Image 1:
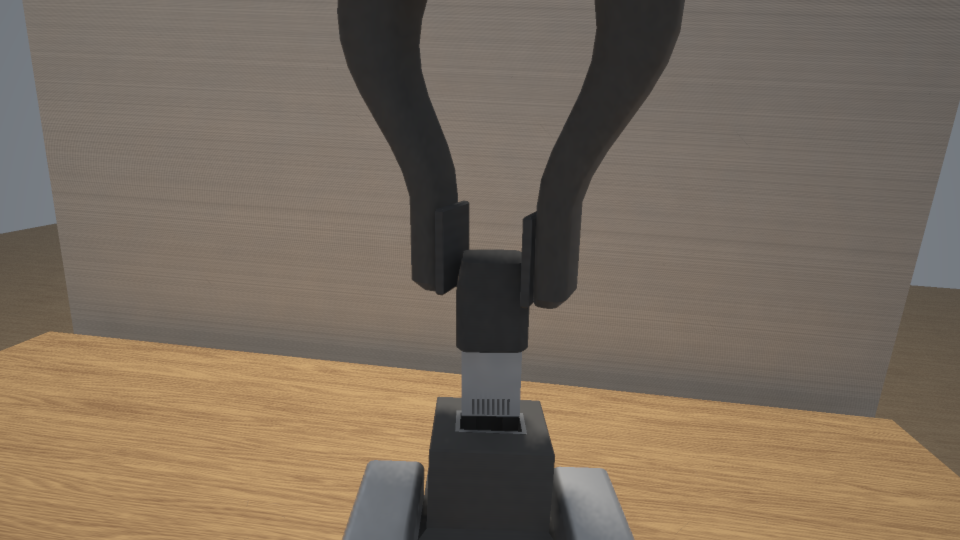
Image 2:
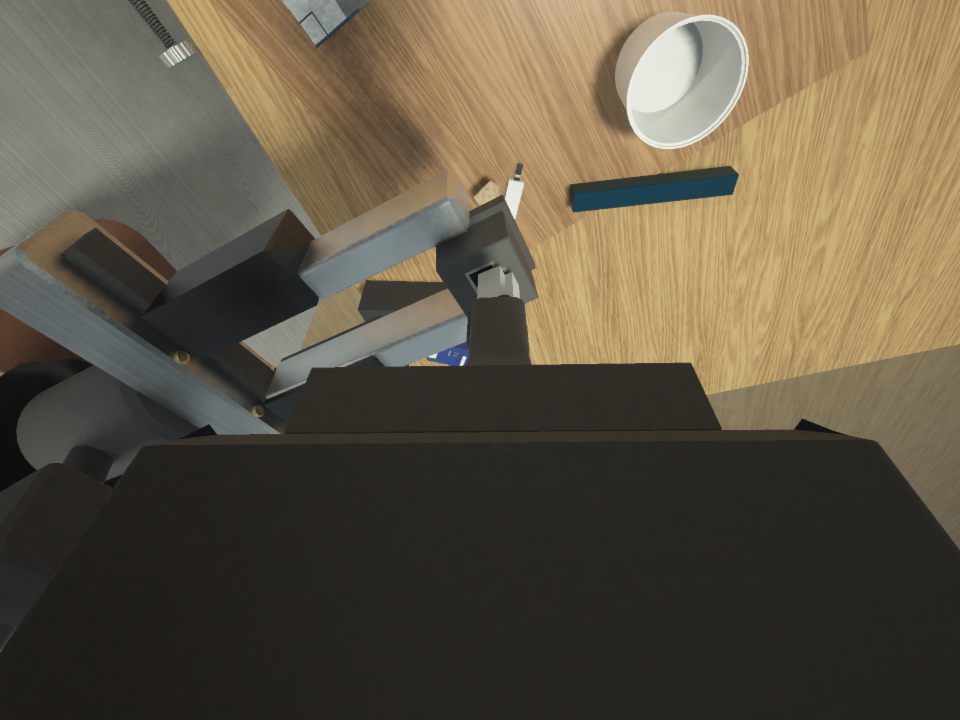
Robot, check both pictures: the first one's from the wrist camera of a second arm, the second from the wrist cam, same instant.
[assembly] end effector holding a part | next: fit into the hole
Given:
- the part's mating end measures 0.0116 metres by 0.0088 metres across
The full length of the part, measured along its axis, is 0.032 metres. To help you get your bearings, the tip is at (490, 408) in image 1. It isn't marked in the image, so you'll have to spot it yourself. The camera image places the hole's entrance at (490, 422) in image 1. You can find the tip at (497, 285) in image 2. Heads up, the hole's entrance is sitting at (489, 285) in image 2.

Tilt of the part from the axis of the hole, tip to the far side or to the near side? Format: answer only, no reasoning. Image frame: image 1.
far side
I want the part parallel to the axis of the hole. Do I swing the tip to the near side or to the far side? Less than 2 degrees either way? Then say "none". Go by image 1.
near side
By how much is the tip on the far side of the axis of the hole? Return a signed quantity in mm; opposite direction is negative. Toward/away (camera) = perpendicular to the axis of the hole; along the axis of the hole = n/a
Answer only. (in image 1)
2.6
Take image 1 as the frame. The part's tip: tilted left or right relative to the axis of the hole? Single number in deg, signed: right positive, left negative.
2
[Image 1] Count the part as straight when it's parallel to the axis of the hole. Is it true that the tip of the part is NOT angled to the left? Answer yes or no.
yes
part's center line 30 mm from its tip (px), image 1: (492, 267)
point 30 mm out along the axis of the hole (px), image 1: (498, 276)
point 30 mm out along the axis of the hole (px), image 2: (498, 357)
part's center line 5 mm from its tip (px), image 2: (497, 295)
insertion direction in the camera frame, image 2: [-0.07, -0.70, 0.71]
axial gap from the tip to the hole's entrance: 1.8 mm
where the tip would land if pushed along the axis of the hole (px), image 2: (497, 281)
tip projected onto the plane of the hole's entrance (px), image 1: (489, 416)
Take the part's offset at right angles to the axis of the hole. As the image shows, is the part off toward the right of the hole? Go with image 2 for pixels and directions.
Yes
